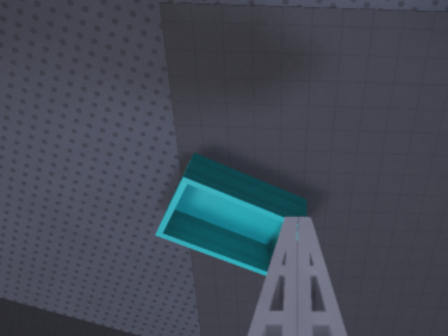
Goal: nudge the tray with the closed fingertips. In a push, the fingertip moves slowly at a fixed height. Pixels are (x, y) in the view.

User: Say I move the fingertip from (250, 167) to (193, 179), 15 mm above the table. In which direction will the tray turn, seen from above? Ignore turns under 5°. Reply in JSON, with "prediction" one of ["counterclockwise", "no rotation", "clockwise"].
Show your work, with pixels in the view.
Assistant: In the view, it goes mostly left.
The center of mass is at (234, 213). Projected to the push's height, it's at (233, 217).
The push's line passes above the center of mass.
Pushing left, above the center of mass, turns it counterclockwise.
Answer: {"prediction": "counterclockwise"}
